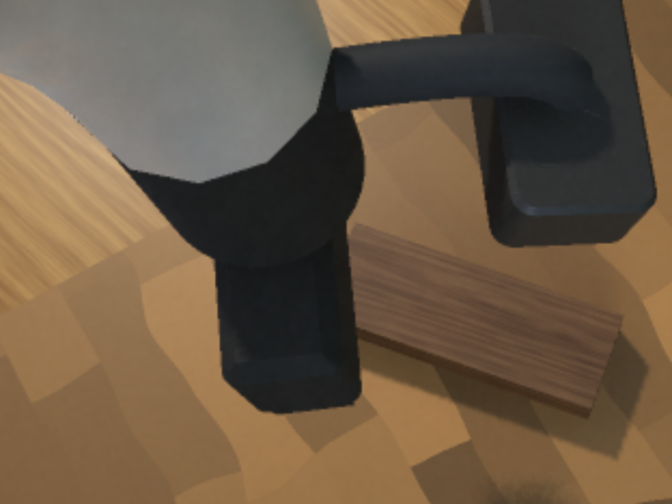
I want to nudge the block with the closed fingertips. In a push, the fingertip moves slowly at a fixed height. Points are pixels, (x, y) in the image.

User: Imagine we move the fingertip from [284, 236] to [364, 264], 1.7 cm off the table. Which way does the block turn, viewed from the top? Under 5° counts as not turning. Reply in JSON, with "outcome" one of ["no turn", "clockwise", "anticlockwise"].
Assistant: {"outcome": "no turn"}
